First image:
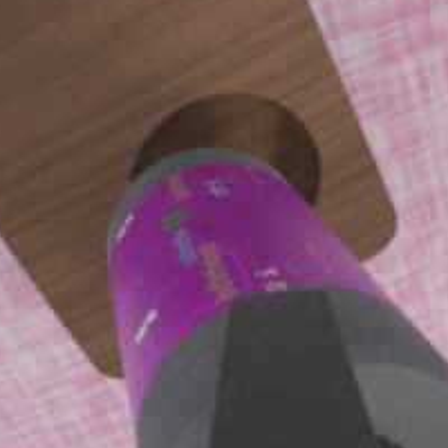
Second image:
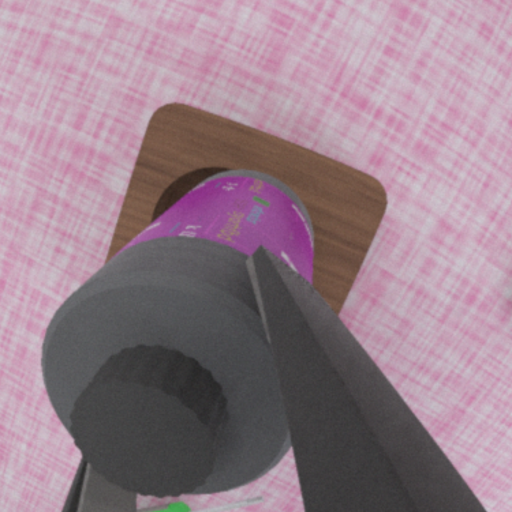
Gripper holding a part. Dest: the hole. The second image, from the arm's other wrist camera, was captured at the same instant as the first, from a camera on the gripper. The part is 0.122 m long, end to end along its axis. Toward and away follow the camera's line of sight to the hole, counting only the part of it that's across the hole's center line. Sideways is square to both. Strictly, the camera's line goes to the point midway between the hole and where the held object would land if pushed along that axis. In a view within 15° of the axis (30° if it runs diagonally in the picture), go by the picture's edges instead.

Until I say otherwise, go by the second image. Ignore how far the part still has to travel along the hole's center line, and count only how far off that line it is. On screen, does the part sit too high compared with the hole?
Yes
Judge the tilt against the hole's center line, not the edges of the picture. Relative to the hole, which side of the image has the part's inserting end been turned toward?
Right
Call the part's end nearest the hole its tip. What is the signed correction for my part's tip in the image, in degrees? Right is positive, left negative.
-4°
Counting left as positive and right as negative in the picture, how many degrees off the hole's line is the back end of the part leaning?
4°
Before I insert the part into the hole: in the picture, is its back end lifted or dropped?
Dropped
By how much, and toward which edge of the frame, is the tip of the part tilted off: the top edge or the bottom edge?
6° toward the top edge
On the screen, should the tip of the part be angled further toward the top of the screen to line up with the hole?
No
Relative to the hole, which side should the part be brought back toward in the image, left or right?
Left
